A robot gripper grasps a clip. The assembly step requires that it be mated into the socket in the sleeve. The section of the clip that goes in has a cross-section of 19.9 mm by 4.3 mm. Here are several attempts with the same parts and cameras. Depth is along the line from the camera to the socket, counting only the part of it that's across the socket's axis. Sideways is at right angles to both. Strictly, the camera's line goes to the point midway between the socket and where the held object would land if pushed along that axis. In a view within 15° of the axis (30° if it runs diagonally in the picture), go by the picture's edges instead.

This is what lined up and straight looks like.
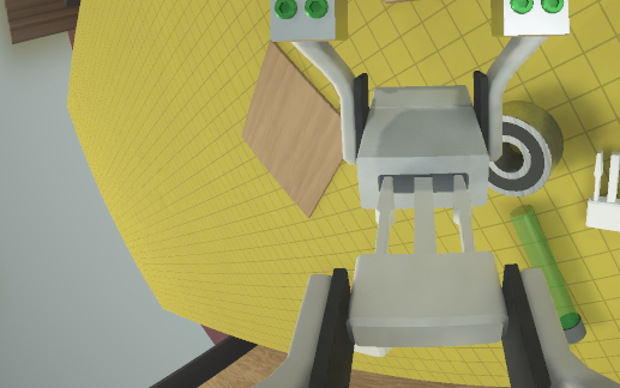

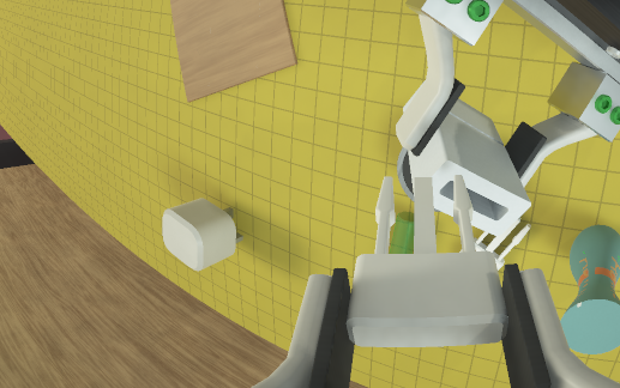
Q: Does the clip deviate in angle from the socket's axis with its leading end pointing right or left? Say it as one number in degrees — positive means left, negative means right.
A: -4
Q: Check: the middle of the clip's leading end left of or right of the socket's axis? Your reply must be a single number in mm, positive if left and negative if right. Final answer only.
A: 11
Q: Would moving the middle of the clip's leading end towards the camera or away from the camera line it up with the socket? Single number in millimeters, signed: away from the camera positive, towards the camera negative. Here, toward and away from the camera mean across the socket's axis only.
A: 15

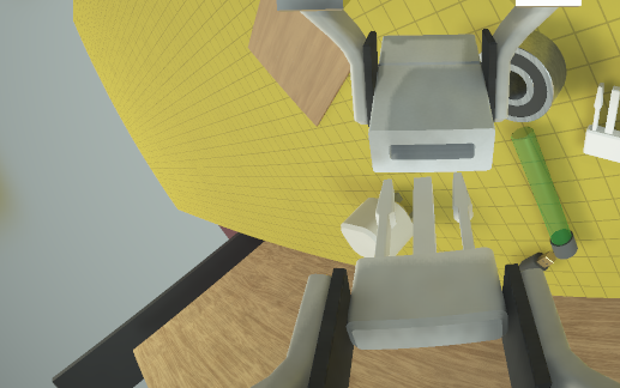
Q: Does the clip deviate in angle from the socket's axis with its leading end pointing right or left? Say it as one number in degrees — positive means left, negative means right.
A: 1
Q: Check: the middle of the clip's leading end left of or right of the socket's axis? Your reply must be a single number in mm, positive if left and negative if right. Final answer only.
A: 2
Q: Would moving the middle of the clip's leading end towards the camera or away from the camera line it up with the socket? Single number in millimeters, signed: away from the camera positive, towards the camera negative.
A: -2

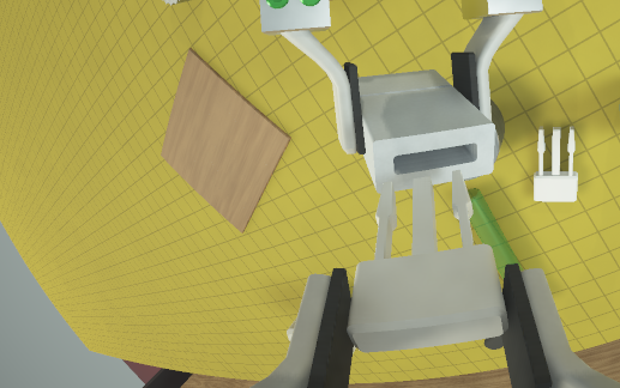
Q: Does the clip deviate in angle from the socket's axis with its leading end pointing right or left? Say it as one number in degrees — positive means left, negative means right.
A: -14
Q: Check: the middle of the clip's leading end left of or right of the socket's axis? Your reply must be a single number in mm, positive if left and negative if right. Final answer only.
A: 6
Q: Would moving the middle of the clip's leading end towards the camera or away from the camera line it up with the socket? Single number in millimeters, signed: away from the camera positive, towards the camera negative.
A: -1
